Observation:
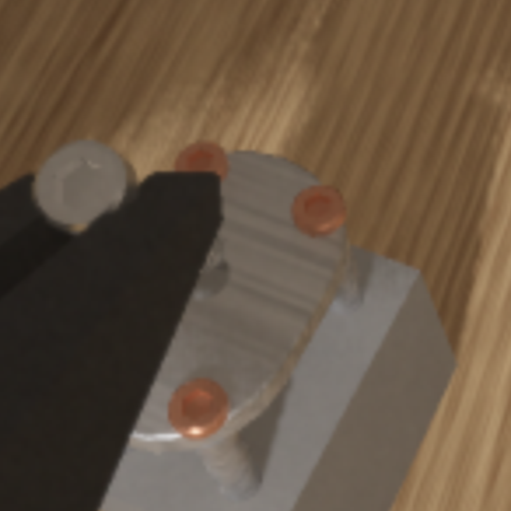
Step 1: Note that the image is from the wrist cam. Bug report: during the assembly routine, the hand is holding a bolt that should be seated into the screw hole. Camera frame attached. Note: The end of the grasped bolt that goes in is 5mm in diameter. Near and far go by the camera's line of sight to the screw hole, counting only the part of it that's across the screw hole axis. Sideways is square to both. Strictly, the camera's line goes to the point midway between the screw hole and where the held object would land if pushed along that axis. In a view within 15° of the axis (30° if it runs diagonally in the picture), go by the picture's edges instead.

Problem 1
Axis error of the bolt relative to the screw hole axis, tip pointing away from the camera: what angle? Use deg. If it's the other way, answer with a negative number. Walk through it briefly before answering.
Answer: Tip at [204, 250]
30 mm back along its center line: [104, 198]
If it were straight, that would be at [132, 94]
The difference has a component of 72.2 px nearer to the camera
At about 9.0 px/mm, that's 72.2 / 9.0 = 8.0 mm
Its tail end leans asin(8.0 / 30) = 15° that way, so its tip points further from the camera
=> 15
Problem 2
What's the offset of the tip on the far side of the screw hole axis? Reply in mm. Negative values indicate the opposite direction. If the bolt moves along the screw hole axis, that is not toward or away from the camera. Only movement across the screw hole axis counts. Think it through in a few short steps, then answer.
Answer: Tip at [204, 250], screw hole at [204, 275]
Gap along the axis ≈ 11.2 mm
Pushed straight in, it lands at [226, 295]
Its miss has a component of 27.7 px nearer to the camera
Scale that way ≈ 7.48 px/mm
Offset = 27.7 / 7.48 = 3.7 mm
=> -3.7
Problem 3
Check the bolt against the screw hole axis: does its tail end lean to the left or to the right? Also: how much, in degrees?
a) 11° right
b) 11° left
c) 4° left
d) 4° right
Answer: b
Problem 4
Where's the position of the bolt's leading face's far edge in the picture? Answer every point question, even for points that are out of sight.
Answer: [194, 231]
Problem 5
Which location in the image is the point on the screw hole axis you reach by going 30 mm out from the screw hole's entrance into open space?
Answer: [137, 136]
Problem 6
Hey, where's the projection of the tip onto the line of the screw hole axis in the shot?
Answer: [181, 229]
